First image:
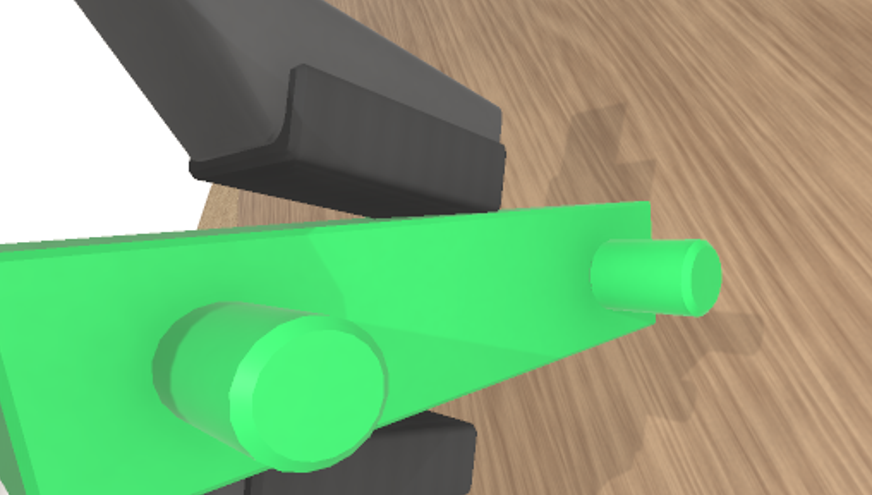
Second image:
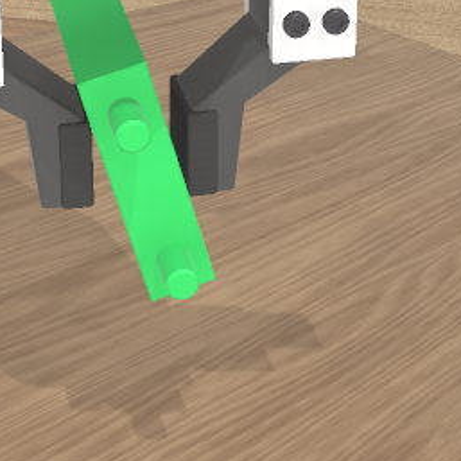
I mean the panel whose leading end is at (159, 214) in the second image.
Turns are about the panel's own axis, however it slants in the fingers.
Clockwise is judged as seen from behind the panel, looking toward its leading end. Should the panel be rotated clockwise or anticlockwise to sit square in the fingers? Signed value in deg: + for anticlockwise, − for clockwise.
15
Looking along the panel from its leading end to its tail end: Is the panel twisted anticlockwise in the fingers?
Yes
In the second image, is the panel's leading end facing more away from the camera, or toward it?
Toward
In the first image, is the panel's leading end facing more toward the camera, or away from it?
Toward
